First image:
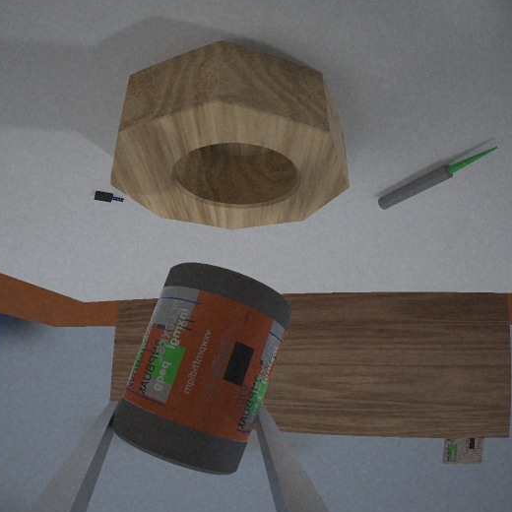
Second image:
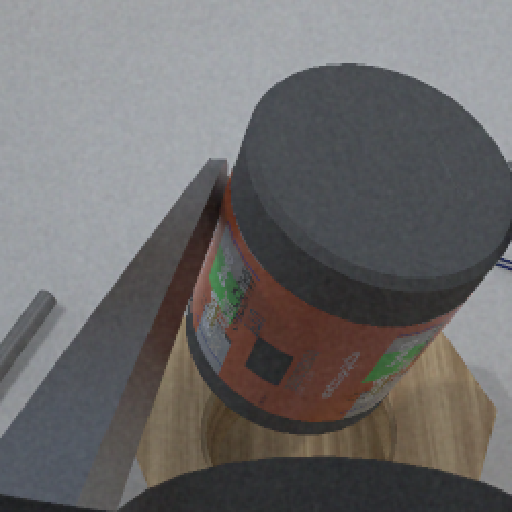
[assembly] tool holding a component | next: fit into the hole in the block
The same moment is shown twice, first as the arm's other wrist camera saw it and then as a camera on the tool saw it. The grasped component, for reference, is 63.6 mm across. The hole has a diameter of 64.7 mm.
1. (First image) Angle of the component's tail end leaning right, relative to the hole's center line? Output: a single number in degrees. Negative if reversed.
-16
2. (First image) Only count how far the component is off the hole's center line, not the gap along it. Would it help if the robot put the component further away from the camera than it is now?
No
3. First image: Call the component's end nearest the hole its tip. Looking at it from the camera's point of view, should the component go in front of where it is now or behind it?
front
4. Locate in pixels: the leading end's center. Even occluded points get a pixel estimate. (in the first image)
(231, 289)
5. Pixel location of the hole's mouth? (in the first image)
(236, 180)
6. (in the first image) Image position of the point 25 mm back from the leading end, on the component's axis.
(214, 336)
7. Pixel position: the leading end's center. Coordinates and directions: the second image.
(292, 337)
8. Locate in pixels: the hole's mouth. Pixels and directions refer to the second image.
(298, 430)
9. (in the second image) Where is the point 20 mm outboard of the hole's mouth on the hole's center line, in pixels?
(296, 408)
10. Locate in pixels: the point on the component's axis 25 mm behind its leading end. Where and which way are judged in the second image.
(316, 296)
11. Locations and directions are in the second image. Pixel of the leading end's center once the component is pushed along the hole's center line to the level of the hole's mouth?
(298, 415)
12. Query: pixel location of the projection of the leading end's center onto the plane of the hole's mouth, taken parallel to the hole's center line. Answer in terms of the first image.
(235, 185)
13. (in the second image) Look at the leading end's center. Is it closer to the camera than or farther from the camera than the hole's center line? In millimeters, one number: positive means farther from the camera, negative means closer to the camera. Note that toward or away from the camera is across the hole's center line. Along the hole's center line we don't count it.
5.8
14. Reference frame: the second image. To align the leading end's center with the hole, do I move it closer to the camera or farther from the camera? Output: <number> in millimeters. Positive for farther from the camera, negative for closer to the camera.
-5.8
